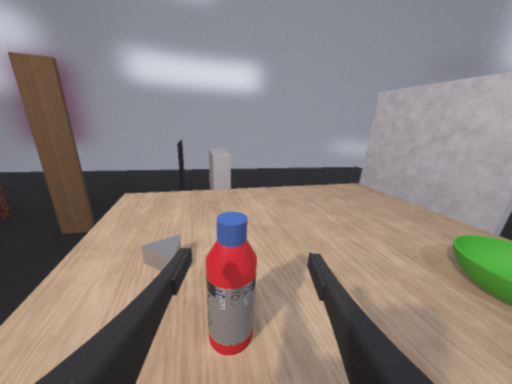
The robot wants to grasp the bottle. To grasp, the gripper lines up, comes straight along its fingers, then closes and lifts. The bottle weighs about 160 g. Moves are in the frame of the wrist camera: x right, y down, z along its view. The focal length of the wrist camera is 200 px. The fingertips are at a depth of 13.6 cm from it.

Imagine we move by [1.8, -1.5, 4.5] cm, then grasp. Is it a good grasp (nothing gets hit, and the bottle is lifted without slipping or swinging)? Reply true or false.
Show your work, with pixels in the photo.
Open fingertips: [227, 222] and [314, 226]
Their height above the table: 13.9 cm
Way in: a finger hits the bottle at [225, 224].
Answer: false

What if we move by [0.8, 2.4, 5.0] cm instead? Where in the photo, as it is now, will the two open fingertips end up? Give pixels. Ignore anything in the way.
[218, 263] and [302, 266]

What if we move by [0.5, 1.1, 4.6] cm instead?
[214, 251] and [300, 254]
